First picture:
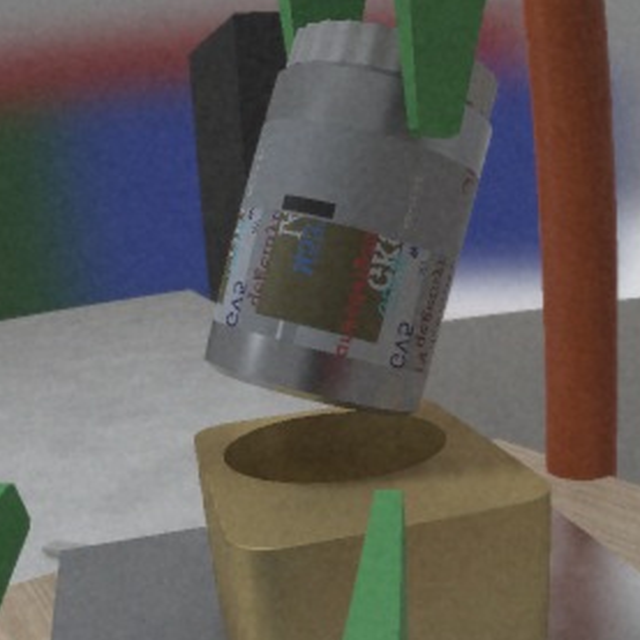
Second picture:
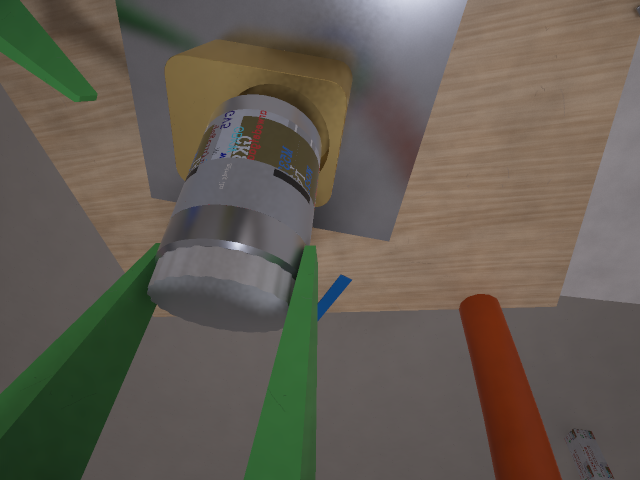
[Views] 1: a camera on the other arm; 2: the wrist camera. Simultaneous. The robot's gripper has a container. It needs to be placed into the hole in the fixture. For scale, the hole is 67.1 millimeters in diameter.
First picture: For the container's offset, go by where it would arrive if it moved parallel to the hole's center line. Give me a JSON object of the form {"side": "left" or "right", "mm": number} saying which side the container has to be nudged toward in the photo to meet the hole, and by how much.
{"side": "right", "mm": 6}

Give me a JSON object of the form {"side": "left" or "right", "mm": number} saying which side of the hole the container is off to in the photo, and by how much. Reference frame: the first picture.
{"side": "left", "mm": 6}

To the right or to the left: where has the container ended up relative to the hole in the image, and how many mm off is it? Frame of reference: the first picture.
To the left, 6 mm

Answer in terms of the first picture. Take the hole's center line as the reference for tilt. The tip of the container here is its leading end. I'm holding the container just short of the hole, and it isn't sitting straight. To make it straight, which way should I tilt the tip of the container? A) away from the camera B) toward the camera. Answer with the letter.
A

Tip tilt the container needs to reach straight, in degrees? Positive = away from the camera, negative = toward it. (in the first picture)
+9°

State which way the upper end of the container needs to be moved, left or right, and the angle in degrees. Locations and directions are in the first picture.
Left, 19 degrees

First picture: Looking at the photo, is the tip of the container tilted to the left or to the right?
To the left.

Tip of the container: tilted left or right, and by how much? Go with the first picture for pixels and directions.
Left by 19°

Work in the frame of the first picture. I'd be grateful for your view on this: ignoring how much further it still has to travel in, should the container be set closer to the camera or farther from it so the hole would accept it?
farther

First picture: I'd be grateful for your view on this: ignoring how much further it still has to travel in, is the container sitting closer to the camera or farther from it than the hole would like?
closer
